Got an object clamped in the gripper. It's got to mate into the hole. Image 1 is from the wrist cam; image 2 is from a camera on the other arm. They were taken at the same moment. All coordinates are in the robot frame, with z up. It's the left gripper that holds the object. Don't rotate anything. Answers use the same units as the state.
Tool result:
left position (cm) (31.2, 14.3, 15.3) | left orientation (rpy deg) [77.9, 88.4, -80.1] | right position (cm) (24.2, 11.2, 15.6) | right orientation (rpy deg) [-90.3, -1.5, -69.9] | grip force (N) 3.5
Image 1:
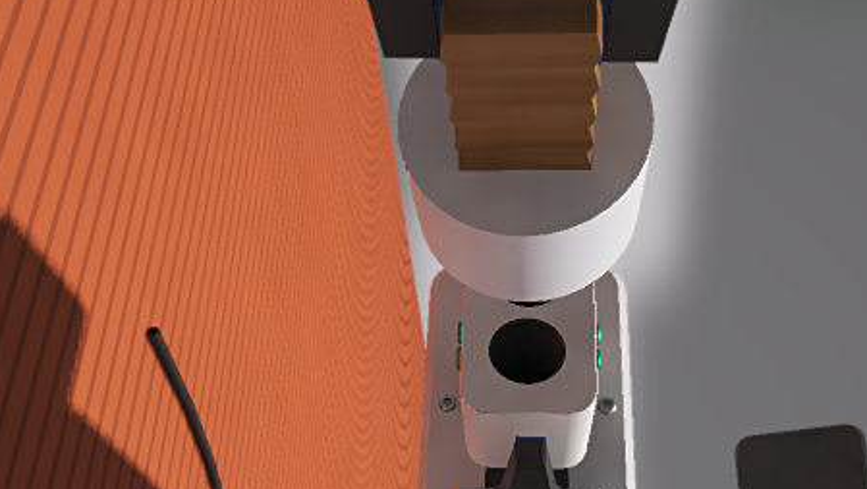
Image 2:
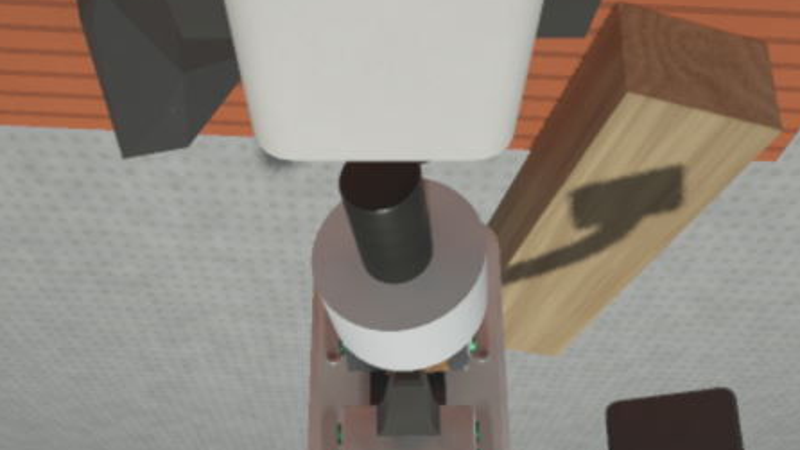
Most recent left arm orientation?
[77.9, 88.4, -80.1]
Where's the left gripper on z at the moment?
15.3 cm
